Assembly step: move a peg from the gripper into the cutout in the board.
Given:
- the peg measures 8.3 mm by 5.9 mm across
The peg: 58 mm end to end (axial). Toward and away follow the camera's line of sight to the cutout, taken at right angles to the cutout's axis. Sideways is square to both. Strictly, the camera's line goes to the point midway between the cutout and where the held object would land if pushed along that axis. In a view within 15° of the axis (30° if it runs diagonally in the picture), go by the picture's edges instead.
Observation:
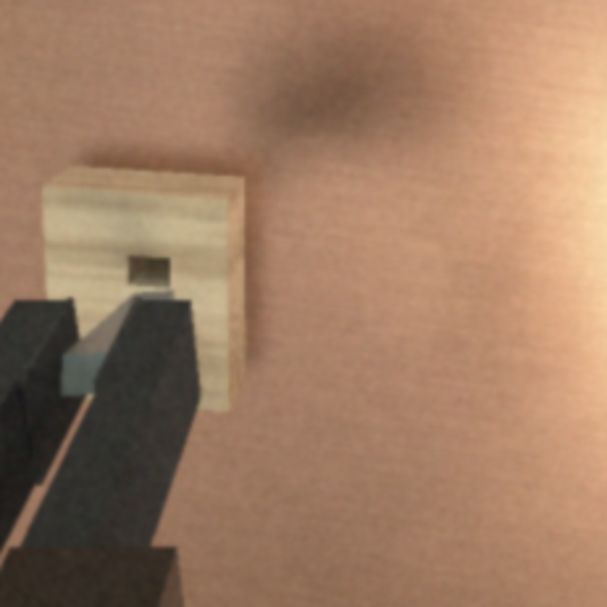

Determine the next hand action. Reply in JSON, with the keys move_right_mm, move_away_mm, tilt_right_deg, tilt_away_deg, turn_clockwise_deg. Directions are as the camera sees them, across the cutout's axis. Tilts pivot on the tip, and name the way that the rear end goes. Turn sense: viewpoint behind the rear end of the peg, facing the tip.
{"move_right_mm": -5.5, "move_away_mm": -1.2, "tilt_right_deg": 2, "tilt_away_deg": 23, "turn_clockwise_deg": 3}
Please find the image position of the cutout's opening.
(148, 272)
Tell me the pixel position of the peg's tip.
(154, 306)
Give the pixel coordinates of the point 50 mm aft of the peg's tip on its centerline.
(102, 361)
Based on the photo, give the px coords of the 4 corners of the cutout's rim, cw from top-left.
(127, 256), (169, 259), (170, 289), (128, 286)
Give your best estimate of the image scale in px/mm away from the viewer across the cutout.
4.1
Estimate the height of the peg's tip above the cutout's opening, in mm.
6 mm
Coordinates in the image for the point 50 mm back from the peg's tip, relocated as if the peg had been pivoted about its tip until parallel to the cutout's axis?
(33, 464)
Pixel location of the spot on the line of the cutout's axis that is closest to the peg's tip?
(137, 286)
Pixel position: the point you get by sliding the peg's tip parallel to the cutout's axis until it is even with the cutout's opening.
(165, 291)
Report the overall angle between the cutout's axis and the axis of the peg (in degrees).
23°
